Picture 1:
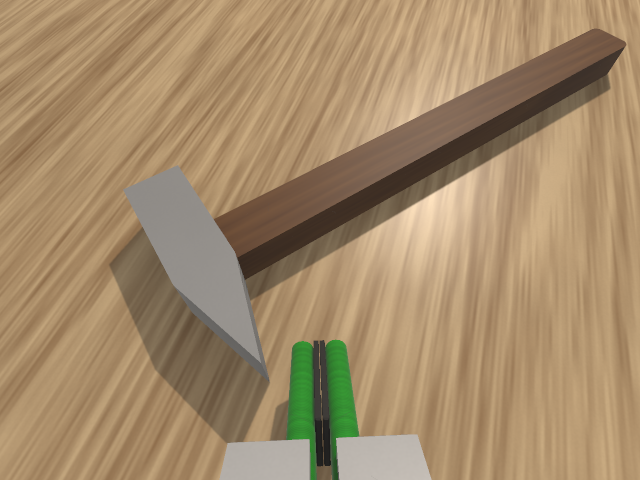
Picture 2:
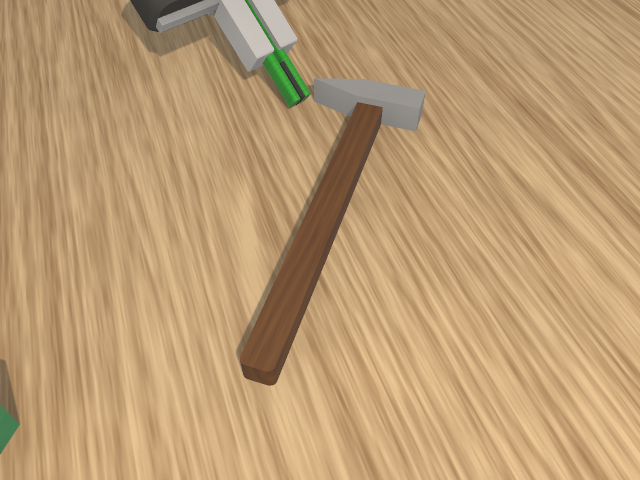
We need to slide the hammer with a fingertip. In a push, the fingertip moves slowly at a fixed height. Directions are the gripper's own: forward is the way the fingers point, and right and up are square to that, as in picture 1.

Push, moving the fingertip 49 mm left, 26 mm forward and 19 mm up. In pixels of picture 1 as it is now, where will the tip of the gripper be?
[178, 274]

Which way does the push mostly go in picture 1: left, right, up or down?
left

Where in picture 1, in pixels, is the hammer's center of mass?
[242, 232]

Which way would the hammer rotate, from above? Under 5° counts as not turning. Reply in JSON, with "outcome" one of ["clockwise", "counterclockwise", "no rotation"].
{"outcome": "clockwise"}
